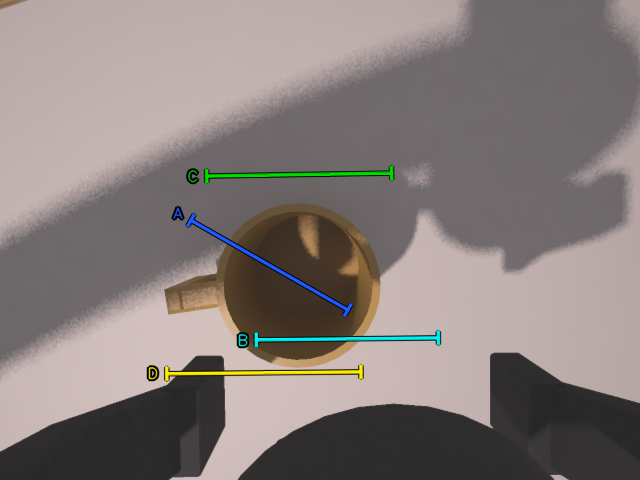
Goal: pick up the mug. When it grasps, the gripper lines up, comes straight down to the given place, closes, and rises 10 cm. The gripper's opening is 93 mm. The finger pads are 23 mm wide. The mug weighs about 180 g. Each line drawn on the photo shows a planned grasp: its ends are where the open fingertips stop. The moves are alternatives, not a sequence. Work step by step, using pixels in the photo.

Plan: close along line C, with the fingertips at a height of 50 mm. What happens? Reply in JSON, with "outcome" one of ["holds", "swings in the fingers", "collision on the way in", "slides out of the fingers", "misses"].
Open fingertips: [206, 176] and [391, 173]
Way in: clear.
Between the pads: nothing. They close 4 mm to the side of it.
Answer: {"outcome": "misses"}

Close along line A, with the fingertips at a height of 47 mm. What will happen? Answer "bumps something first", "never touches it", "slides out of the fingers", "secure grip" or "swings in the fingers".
Open fingertips: [190, 220] and [347, 309]
Way in: a finger hits the mug at [368, 328].
Answer: bumps something first
